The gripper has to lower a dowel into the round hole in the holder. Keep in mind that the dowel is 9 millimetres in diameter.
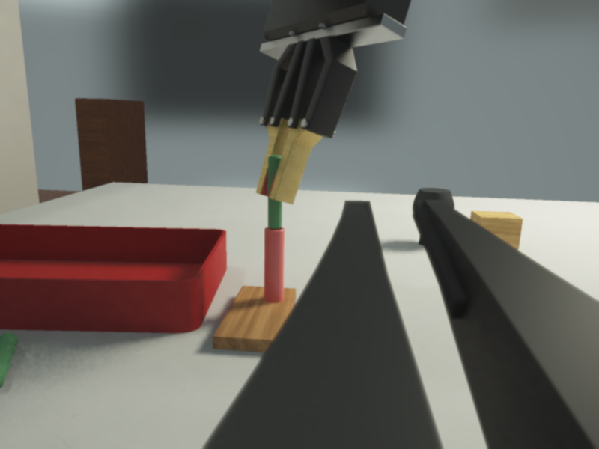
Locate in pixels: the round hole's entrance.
(274, 228)
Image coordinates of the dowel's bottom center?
(274, 228)
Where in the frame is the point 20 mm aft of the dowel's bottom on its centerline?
(275, 196)
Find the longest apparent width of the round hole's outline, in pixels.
15 px
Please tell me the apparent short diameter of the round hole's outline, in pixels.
4 px
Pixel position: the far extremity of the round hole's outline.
(274, 226)
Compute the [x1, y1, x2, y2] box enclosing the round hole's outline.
[266, 226, 282, 230]
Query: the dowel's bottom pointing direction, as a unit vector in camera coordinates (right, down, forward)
[-0.02, 0.97, 0.23]
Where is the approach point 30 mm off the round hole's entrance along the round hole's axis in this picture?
(275, 180)
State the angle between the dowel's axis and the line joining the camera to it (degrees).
76°
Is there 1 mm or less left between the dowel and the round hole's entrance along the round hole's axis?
yes
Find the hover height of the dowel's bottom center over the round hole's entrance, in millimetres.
0 mm
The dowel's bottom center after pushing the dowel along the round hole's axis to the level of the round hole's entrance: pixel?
(274, 228)
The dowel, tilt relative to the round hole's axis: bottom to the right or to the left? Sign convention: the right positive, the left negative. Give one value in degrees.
0
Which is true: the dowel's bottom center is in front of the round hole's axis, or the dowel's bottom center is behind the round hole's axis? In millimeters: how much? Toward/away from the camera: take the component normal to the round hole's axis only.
Can't tell exactly from this view: somewhere between 3 mm in front and 9 mm behind. A closer look or another angle would help.
